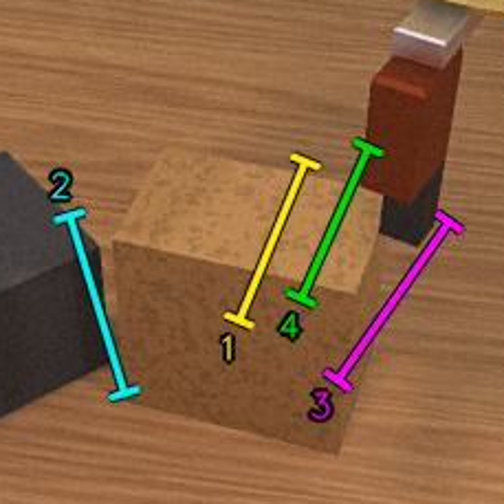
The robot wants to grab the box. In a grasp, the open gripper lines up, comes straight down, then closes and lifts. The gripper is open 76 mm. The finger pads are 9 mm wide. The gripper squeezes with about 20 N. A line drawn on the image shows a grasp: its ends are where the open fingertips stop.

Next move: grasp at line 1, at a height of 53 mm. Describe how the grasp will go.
It's held firmly, and lifts cleanly.
